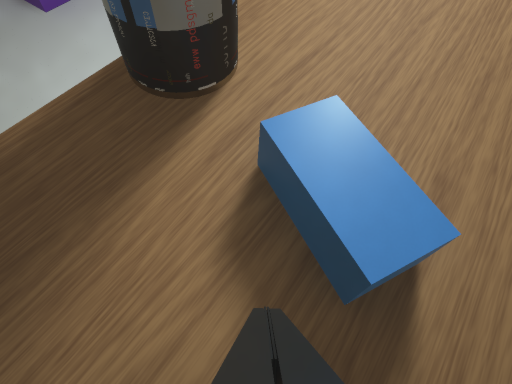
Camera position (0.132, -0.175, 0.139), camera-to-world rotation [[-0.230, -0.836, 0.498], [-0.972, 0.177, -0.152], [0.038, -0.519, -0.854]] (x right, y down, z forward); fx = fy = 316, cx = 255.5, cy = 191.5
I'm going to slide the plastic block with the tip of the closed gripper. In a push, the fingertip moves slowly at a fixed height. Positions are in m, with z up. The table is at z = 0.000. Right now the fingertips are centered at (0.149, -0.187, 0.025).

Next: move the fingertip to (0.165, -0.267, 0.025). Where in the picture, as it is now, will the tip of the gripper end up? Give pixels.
(447, 230)

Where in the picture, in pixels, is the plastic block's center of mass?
(340, 192)

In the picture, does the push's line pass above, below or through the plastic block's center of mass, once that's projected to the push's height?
Below it

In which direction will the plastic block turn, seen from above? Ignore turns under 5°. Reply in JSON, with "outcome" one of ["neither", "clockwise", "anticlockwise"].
{"outcome": "anticlockwise"}

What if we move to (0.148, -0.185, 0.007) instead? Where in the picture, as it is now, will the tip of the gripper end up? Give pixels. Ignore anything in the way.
(259, 328)

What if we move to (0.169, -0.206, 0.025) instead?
(301, 251)
